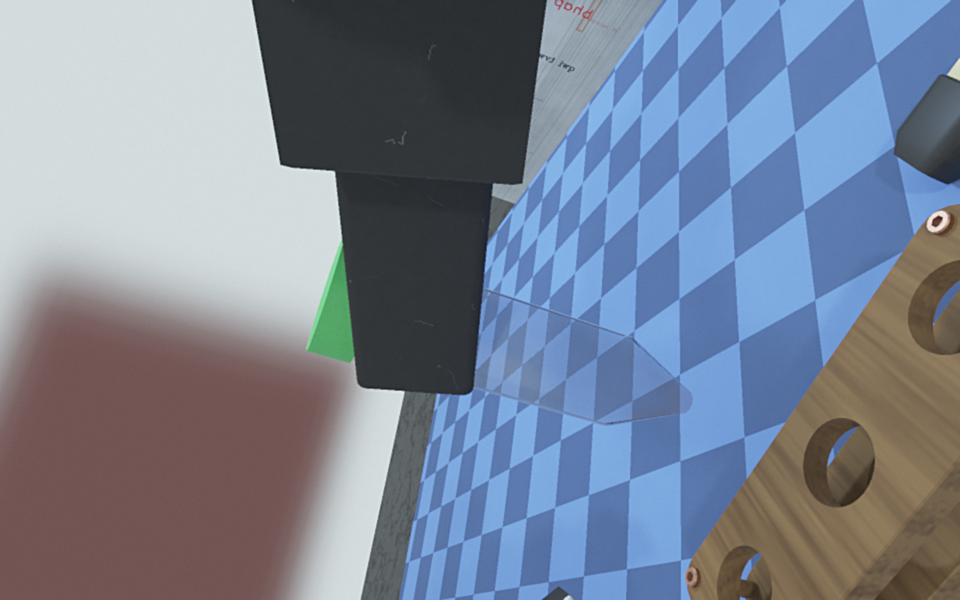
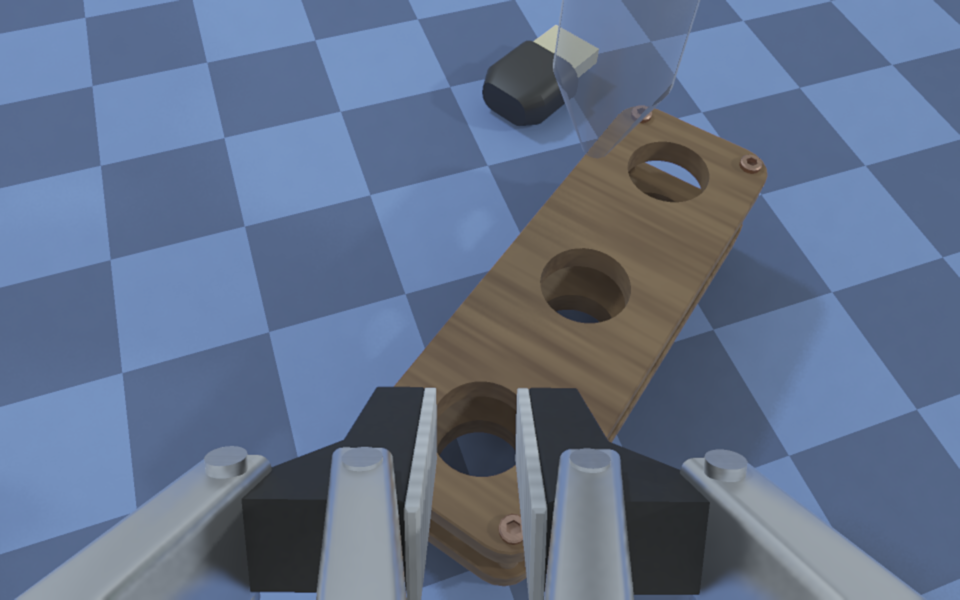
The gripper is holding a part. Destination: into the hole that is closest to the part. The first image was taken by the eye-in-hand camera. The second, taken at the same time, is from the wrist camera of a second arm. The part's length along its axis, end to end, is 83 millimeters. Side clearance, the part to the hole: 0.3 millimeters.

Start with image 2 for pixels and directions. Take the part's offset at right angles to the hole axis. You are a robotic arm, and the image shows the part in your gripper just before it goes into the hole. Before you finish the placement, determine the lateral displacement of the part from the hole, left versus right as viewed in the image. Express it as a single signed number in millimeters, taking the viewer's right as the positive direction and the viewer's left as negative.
-4.2 mm

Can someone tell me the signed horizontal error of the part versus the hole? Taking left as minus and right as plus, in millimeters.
-4.2 mm

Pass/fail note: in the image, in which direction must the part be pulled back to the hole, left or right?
Right

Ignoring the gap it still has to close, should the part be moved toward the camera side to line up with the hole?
Yes

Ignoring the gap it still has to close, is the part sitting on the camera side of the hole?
No

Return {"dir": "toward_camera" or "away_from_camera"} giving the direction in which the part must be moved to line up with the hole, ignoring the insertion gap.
{"dir": "toward_camera"}
